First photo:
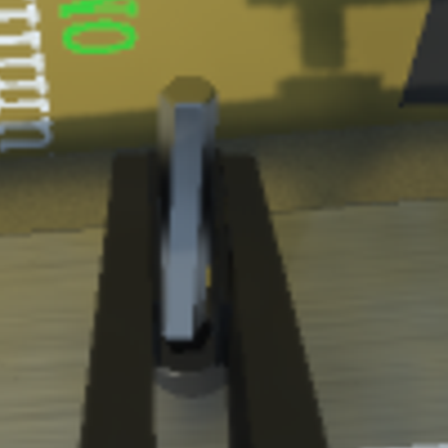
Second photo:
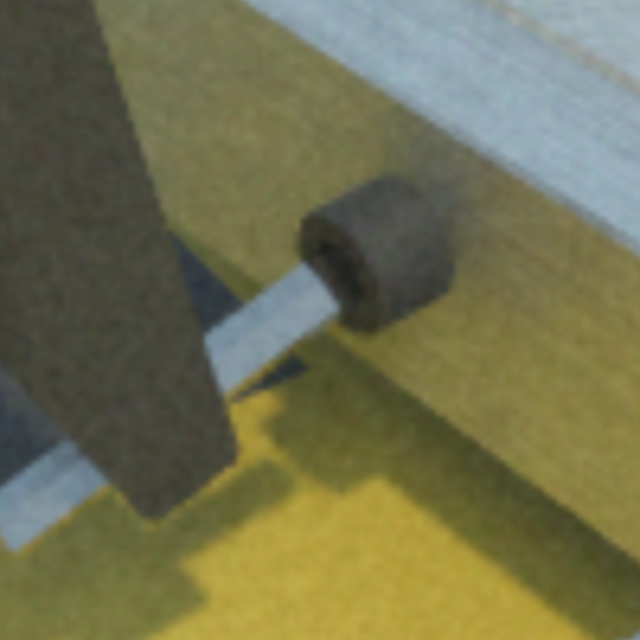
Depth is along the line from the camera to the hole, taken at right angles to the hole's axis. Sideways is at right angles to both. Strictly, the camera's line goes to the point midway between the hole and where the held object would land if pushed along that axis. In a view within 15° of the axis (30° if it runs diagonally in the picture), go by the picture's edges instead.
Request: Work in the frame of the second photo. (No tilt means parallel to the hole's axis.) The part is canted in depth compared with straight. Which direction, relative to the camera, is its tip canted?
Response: Toward the camera

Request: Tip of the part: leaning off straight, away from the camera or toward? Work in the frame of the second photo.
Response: Toward

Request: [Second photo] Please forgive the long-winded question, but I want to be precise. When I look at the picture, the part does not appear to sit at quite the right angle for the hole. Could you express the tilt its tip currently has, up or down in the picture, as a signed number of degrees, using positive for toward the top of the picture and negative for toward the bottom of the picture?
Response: +8°
